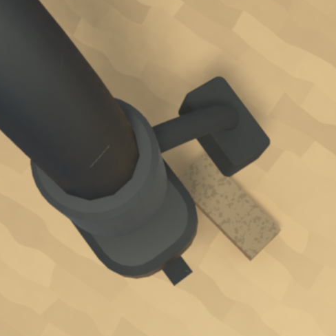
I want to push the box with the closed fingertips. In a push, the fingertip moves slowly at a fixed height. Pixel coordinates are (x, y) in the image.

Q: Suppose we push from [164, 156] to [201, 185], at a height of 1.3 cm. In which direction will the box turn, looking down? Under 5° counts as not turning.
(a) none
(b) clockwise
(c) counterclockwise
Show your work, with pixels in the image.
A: In the image, it goes mostly right.
The center of mass is at [227, 207].
The push's line passes through the center of mass.
Pushing right, through the center of mass, slides it with almost no turn.
Answer: a
